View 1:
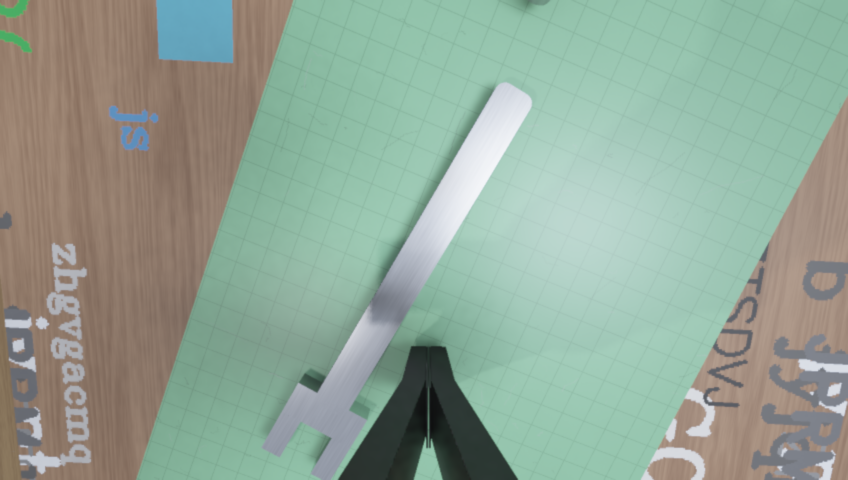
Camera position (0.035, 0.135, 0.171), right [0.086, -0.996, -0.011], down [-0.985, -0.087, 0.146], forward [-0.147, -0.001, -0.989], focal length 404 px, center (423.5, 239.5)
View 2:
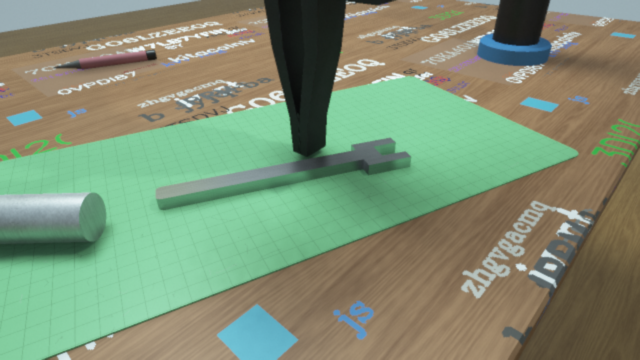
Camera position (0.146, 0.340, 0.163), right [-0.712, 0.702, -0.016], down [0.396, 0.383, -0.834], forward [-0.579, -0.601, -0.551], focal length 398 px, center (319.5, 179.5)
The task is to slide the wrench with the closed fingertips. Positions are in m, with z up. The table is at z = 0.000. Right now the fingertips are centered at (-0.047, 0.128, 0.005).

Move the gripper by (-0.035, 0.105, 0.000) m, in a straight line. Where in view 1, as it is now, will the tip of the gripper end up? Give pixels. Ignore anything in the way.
(189, 423)

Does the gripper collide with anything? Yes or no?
Yes

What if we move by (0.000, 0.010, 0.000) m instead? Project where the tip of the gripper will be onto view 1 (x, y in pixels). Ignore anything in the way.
(405, 369)
